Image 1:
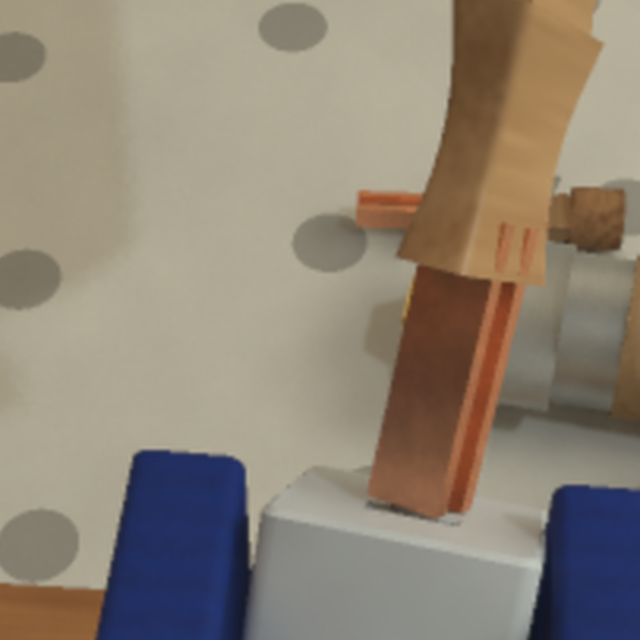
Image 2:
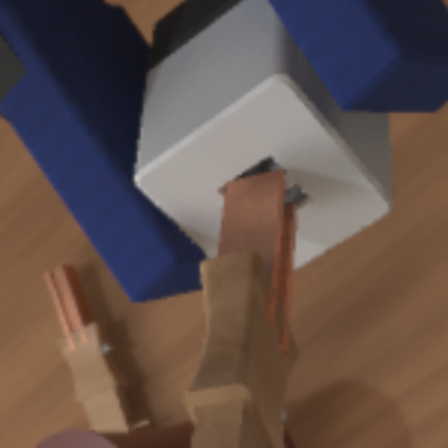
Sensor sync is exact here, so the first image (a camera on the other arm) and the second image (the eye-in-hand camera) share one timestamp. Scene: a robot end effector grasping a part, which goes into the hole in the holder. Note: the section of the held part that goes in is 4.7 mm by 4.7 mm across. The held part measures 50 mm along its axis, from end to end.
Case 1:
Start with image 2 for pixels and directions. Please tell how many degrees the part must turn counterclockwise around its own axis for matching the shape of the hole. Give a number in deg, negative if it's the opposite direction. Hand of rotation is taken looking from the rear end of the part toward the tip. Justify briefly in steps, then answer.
Across its tip, its midline runs from (235, 203) to (289, 190)
Matched to the hole, that would run from (240, 210) to (285, 183)
So it's rolled about 21° clockwise
So: 21
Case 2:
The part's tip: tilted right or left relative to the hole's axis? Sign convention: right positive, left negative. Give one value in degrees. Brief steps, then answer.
Tip at (262, 197)
20 mm back along its center line: (245, 372)
If it were straight, that would be at (255, 367)
The difference has a component of 10.3 px left
At about 13.56 px/mm, that's 10.3 / 13.56 = 0.8 mm
Its rear end leans asin(0.8 / 20) = 2° that way, so its tip points right
So: 2
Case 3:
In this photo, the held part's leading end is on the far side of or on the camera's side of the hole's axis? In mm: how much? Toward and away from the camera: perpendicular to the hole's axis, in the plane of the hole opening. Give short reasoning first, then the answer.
Image 2: tip at (262, 197), hole at (264, 195)
Image 1: tip at (418, 504), hole at (416, 508)
Let g be the gap along the axis, d the offset away from image 2's camera, and s the offset to the right in image 2
s ≈ -0.2 mm
In image 2 it looks 0.1 mm out along the axis: 0.6 g + 0.8 d = 0.1
In image 1 it looks 0.3 mm out along the axis: 0.98 g + 0.14 d + 0.14 s = 0.3
Solving: g = 0.4 mm, d = -0.1 mm
So: Camera's side, 0.1 mm
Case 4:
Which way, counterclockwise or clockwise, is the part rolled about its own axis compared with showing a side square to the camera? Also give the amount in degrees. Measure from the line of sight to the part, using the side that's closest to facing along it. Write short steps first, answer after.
Across its tip, its midline runs from (235, 203) to (289, 190)
Square to the camera, that would run from (233, 194) to (290, 199)
So it's rolled about 22° counterclockwise
So: Counterclockwise, 22°
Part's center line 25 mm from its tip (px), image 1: (523, 57)
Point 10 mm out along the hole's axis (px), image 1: (447, 337)
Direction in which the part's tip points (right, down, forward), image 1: [-0.23, 0.93, 0.29]
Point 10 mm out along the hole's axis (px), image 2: (261, 275)
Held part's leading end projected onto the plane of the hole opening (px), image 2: (262, 194)
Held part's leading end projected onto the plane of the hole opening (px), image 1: (417, 508)
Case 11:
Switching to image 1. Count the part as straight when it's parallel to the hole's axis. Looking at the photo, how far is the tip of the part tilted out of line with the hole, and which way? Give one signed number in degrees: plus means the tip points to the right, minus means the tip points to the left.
-3°
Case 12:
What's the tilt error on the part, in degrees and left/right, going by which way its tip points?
3° left
